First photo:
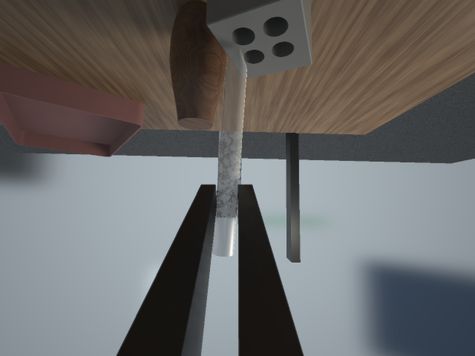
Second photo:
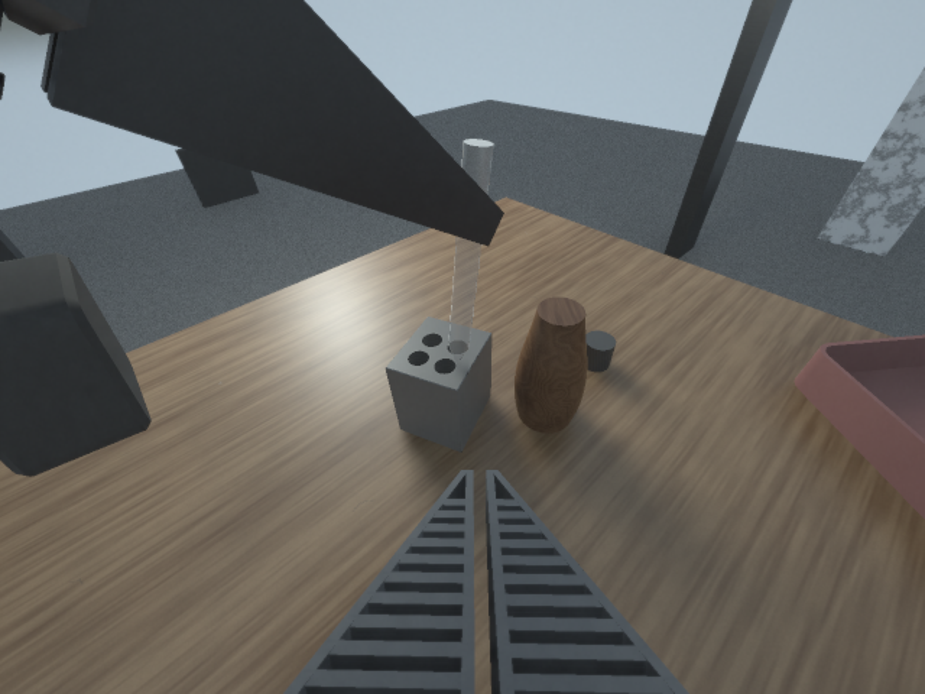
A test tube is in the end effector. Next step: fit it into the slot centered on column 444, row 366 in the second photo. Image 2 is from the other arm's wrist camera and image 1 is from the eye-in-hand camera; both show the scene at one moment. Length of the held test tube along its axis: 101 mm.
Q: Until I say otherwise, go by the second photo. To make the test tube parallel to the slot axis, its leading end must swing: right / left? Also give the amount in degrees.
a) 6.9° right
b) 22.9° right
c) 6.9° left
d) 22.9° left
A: a

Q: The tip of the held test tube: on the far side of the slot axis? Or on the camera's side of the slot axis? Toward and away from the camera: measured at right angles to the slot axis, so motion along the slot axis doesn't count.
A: Far side

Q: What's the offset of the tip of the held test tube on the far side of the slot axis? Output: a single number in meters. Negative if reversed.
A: 0.0022

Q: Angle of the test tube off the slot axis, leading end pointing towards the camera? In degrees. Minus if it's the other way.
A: 1.7

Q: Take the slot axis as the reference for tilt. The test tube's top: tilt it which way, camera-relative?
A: Toward the camera.

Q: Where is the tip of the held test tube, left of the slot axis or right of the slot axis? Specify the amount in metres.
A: Right, 0.0067 m

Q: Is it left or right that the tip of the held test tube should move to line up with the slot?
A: Left

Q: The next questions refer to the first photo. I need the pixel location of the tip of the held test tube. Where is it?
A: (238, 50)

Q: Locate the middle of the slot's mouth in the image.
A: (243, 36)

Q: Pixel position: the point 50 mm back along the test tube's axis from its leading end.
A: (230, 149)

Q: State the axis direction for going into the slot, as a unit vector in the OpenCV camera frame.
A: [0.02, -0.99, 0.13]

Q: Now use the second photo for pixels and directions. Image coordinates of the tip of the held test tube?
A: (457, 359)

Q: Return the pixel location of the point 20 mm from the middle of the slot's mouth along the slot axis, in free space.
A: (442, 336)

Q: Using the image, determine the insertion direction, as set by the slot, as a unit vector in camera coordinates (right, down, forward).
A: [0.04, 0.74, 0.67]

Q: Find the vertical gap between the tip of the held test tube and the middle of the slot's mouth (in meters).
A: 0.0018 m

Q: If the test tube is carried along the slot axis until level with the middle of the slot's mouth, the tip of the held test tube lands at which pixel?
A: (457, 362)

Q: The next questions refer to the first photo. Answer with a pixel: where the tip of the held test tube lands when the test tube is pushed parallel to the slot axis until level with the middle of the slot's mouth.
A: (238, 46)

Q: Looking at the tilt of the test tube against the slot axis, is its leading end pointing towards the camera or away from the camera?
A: Towards

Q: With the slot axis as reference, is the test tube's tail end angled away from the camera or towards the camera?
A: Away

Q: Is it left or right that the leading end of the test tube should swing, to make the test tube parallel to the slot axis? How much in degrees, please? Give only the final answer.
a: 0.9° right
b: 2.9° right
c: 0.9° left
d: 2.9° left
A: d

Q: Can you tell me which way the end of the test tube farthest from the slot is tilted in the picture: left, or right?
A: Left
